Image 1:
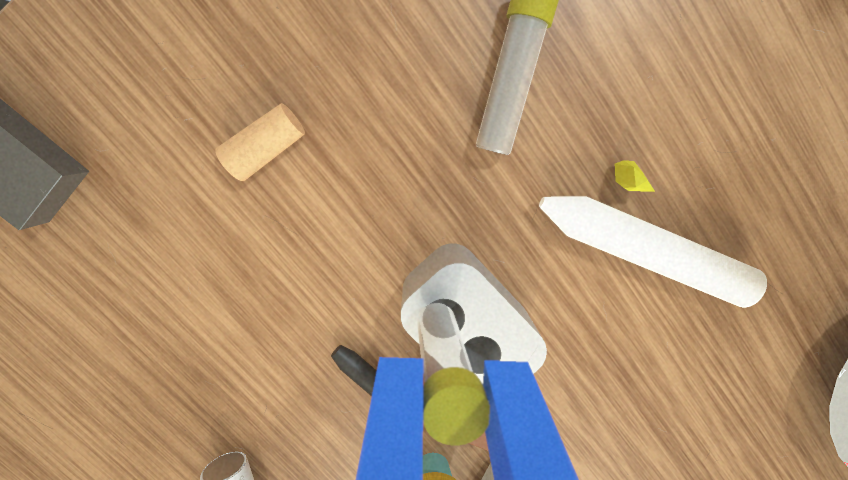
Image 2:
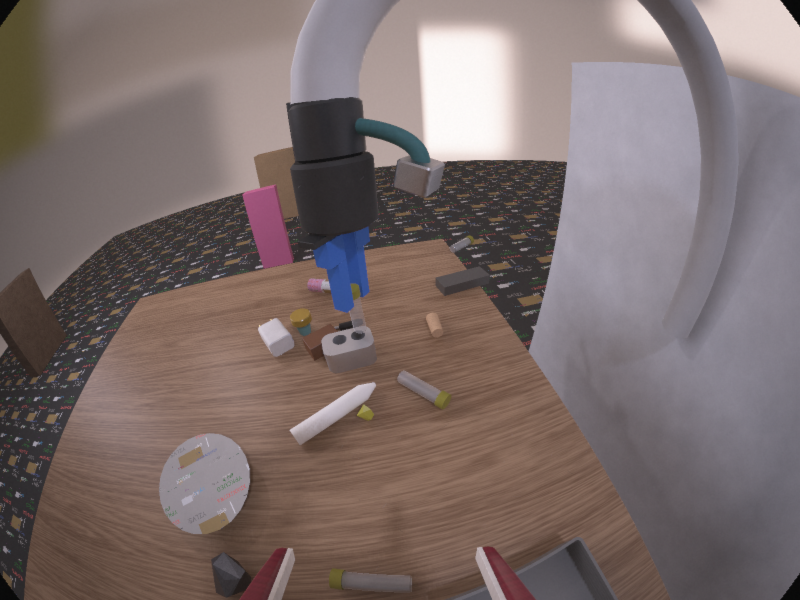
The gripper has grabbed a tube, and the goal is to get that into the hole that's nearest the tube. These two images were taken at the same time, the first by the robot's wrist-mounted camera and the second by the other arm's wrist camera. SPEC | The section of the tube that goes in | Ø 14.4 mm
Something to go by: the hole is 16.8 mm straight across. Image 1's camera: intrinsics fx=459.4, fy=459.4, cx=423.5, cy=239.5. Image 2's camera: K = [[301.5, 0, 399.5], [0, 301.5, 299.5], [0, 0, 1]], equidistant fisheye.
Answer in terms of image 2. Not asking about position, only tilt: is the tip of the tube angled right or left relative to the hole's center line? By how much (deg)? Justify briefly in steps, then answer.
Tip at (360, 329)
30 mm back along its center line: (355, 309)
If it were straight, that would be at (356, 308)
The difference has a component of 0.8 px left
At about 0.92 px/mm, that's 0.8 / 0.92 = 0.9 mm
Its rear end leans asin(0.9 / 30) = 2° that way, so its tip points right
Final answer: 2° right
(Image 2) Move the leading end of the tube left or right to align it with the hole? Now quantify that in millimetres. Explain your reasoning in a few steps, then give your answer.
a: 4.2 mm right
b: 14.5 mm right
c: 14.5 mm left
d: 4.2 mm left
Tip at (360, 329), hole at (357, 335)
Gap along the axis ≈ 6.6 mm
Pushed straight in, it lands at (361, 333)
Its miss has a component of 3.6 px right
Scale that way ≈ 0.86 px/mm
Offset = 3.6 / 0.86 = 4.2 mm
Final answer: d
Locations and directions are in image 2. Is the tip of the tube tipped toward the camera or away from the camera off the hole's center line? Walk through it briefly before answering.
Tip at (360, 329)
30 mm back along its center line: (355, 309)
If it were straight, that would be at (356, 308)
The difference has a component of 0.6 px toward the camera
At about 0.55 px/mm, that's 0.6 / 0.55 = 1.1 mm
Its rear end leans asin(1.1 / 30) = 2° that way, so its tip points away from the camera
Final answer: away
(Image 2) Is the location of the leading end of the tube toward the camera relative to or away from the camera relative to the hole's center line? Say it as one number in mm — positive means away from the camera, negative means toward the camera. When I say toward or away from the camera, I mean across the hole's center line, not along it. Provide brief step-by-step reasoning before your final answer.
Image 2: tip at (360, 329), hole at (357, 335)
Image 1: tip at (435, 319), hole at (443, 318)
Let g be the gap along the axis, d the offset away from image 2's camera, and s the offset to the right in image 2
s ≈ 4.1 mm
In image 2 it looks 5.7 mm out along the axis: 0.75 g + 0.66 d - 0.01 s = 5.7
In image 1 it looks -3.1 mm across the axis (right is positive): -0.86 d - 0.51 s = -3.1
Solving: g = 6.6 mm, d = 1.2 mm
Final answer: 1.2
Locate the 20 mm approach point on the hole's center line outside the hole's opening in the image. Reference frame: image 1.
(447, 342)
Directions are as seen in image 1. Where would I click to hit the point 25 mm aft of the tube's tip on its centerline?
(442, 352)
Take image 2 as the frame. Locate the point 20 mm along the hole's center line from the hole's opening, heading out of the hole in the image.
(355, 321)
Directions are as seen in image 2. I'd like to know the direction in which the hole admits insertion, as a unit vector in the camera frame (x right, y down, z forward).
[0.07, 0.81, 0.59]
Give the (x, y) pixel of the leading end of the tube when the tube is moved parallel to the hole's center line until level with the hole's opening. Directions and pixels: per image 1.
(435, 312)
